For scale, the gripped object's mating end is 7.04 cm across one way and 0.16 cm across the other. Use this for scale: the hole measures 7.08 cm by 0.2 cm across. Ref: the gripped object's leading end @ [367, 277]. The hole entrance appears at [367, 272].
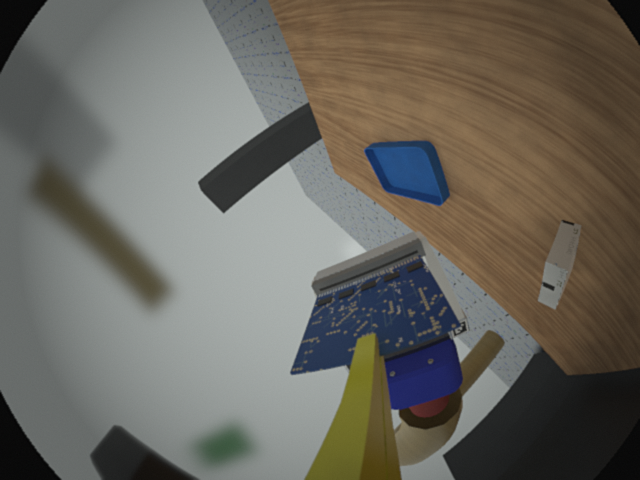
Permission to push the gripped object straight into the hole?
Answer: Yes. It's lined up and straight, so guide it straight in.
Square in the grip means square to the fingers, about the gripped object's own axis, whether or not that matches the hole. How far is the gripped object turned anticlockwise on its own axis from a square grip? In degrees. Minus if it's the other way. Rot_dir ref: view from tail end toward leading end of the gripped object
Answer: 0
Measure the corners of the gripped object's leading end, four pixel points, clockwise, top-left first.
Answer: [319, 294], [417, 255], [418, 257], [320, 296]
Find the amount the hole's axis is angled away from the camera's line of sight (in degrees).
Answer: 26
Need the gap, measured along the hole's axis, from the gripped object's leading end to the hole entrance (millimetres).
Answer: 7.4
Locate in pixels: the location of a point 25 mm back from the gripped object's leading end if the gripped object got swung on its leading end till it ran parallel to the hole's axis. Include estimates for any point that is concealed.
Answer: [368, 299]
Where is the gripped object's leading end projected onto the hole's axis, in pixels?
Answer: [367, 277]
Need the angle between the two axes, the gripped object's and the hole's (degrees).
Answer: 0
